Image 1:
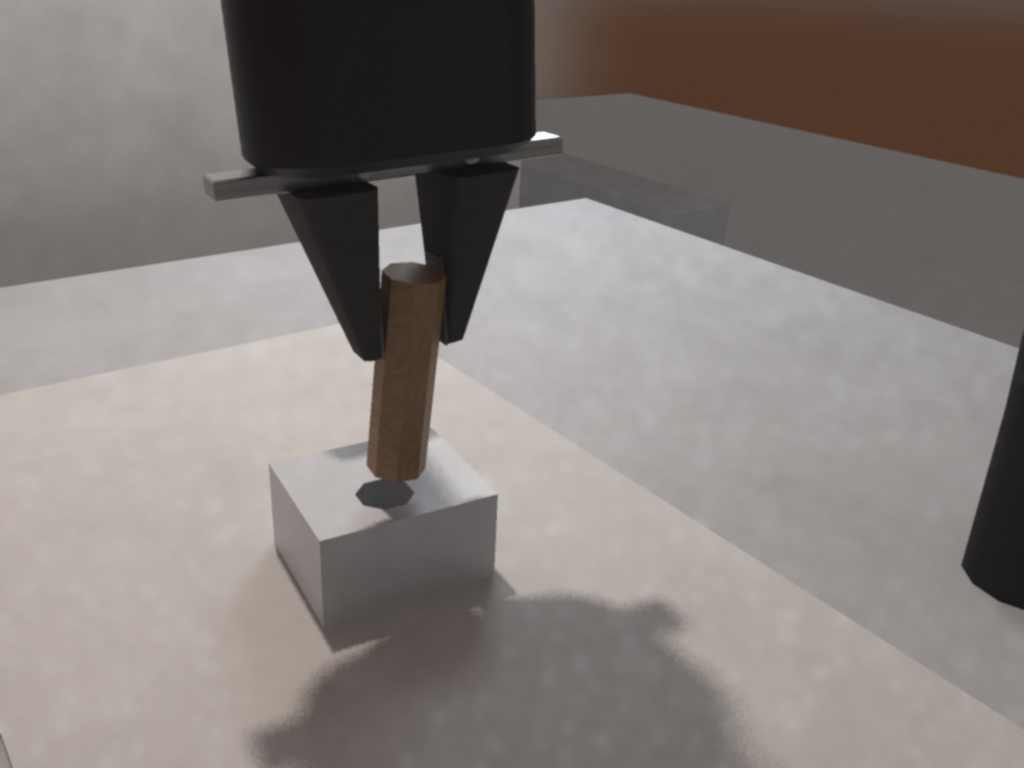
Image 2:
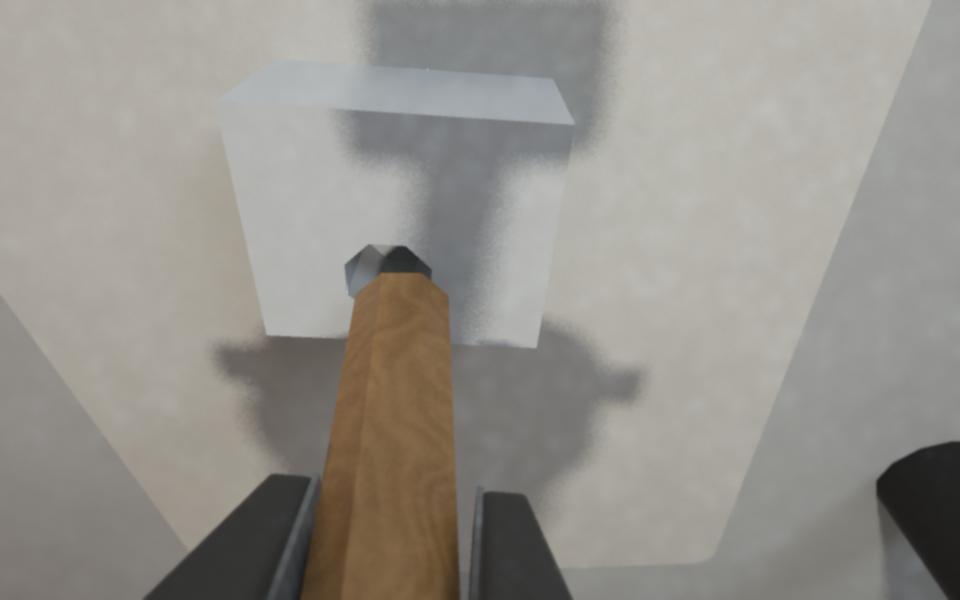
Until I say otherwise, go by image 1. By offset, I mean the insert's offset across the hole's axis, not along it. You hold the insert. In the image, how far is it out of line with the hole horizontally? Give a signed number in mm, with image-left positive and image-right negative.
-4.0 mm
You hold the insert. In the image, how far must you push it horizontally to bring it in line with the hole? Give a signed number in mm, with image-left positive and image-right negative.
+4.0 mm
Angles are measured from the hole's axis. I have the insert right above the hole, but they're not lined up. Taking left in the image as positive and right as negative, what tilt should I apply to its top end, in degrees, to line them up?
5°
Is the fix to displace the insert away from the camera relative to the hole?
No
